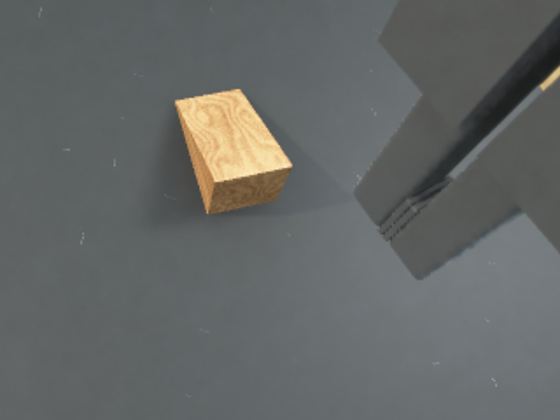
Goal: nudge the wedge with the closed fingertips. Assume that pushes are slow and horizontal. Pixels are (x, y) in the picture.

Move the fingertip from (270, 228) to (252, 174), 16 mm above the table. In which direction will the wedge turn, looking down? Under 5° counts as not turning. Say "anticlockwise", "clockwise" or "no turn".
anticlockwise
